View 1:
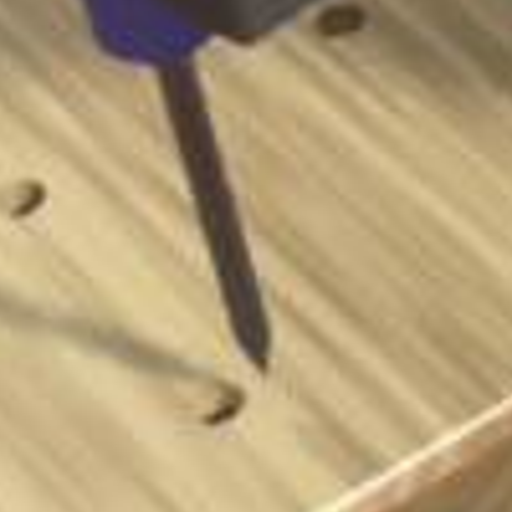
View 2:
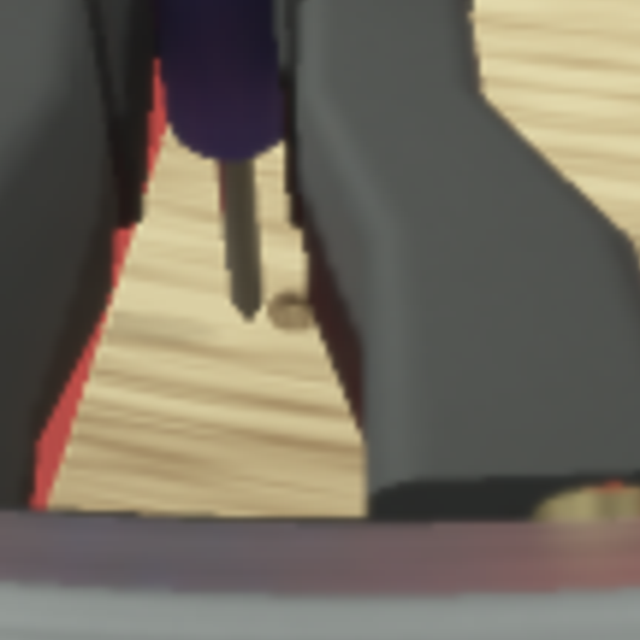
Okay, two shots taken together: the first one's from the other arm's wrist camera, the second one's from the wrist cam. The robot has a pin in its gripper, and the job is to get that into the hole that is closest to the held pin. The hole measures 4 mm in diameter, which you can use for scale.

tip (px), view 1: [265, 374]
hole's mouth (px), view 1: [216, 403]
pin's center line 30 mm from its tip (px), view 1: [158, 13]
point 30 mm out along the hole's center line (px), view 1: [109, 55]
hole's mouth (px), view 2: [293, 310]
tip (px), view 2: [249, 321]
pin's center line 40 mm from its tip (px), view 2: [222, 16]
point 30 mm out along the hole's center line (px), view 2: [271, 95]
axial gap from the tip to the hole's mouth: 3 mm
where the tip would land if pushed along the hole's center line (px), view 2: [251, 337]
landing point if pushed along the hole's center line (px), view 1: [272, 401]
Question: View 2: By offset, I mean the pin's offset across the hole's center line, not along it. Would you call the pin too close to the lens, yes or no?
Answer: Yes
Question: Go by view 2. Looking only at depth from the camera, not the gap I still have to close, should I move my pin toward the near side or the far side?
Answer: Toward the far side.
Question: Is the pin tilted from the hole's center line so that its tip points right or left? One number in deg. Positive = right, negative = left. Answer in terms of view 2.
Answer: -1
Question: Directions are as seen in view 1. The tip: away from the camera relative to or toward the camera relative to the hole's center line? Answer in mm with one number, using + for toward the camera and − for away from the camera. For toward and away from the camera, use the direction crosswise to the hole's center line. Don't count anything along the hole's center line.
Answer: 1
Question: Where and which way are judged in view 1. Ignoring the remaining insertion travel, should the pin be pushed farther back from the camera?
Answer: Yes.
